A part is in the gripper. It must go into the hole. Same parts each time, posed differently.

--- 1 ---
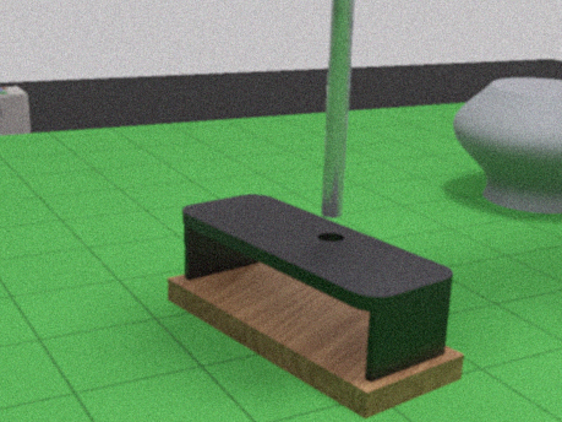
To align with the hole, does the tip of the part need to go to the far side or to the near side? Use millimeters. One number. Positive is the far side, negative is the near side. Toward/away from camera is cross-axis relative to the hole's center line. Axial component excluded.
-6
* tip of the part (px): (331,214)
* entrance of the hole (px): (330,237)
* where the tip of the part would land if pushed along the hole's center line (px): (330,231)

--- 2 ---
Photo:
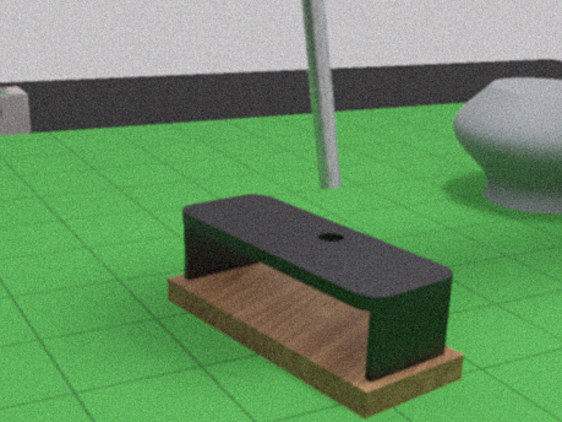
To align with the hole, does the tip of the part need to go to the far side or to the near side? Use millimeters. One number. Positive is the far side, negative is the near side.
-1
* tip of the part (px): (330,187)
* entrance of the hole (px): (330,237)
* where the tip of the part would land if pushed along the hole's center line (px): (328,236)

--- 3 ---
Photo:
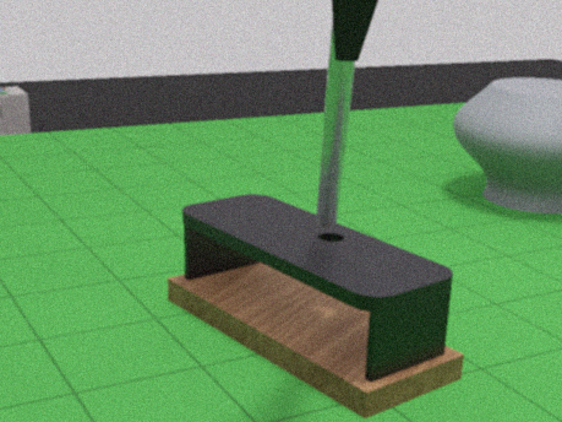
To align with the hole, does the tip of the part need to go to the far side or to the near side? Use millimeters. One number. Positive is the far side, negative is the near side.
0
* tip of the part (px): (326,219)
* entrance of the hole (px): (330,237)
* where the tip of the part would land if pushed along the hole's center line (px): (325,237)

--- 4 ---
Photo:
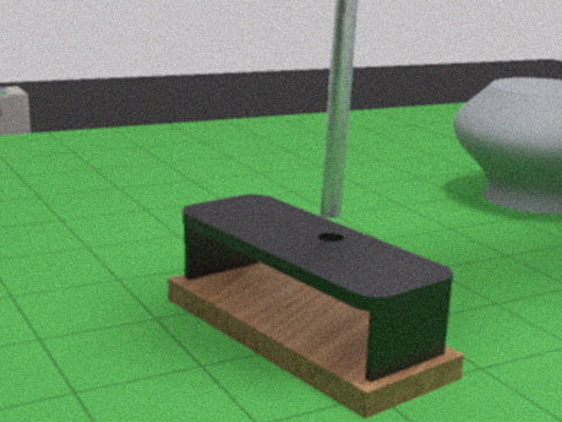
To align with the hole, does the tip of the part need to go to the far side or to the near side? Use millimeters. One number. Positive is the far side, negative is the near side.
-7
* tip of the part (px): (330,215)
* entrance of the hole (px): (330,237)
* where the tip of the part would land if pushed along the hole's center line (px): (329,231)

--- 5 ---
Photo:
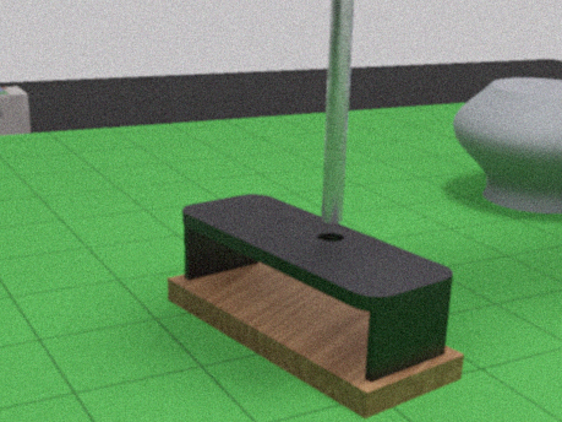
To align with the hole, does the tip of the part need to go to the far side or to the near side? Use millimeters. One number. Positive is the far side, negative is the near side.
0
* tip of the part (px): (331,220)
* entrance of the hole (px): (330,237)
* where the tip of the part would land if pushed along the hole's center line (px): (330,237)

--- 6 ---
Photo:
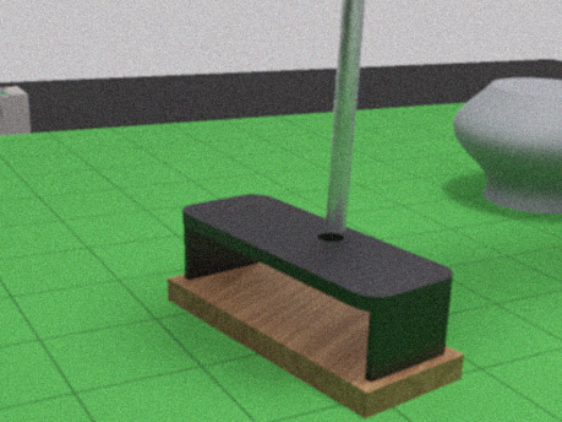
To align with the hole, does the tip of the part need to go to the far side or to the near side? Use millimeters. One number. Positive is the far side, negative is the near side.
-4
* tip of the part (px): (335,228)
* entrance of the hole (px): (330,237)
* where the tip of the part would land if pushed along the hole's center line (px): (335,234)

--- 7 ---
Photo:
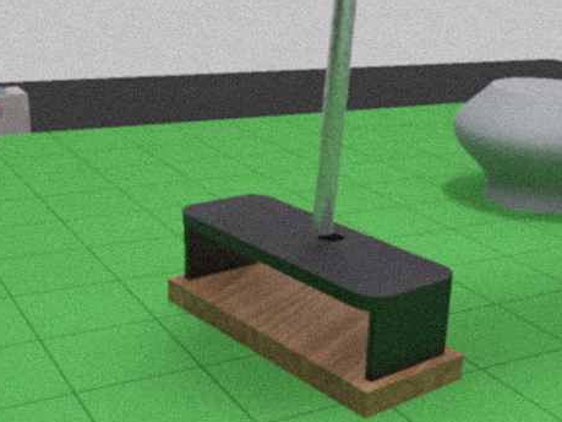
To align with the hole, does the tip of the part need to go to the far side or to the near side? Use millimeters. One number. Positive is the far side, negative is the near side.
+3
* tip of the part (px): (322,231)
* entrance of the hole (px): (330,237)
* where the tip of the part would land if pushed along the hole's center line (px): (321,239)

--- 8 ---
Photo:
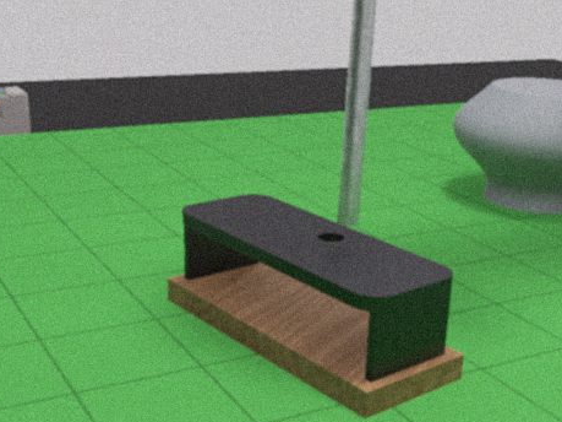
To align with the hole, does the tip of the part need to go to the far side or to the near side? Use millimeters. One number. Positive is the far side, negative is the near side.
+4
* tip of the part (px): (347,223)
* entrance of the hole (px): (330,237)
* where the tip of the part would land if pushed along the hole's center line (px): (346,241)
